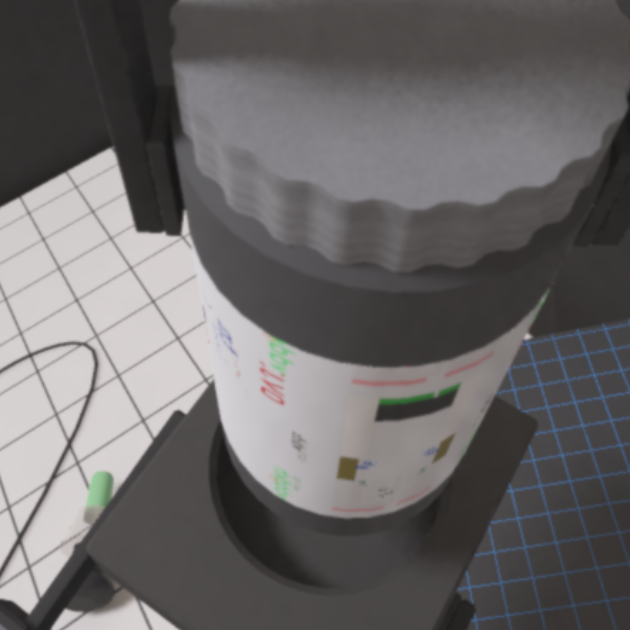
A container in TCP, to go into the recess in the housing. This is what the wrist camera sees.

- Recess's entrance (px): (331, 462)
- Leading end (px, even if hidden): (343, 411)
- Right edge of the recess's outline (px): (445, 481)
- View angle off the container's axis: 22°
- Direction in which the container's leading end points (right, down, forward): [-0.03, 0.58, 0.81]
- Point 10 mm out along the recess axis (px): (332, 449)
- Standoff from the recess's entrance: 26 mm
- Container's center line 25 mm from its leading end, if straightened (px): (350, 367)
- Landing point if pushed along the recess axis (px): (338, 449)
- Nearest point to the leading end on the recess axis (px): (335, 426)
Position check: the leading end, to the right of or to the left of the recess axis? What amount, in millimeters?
1 mm right
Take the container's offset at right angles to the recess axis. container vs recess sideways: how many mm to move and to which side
1 mm, left
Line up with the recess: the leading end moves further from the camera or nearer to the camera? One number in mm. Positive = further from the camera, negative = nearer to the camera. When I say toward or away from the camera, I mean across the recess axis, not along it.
-4
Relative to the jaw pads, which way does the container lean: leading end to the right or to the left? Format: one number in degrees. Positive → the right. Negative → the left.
0
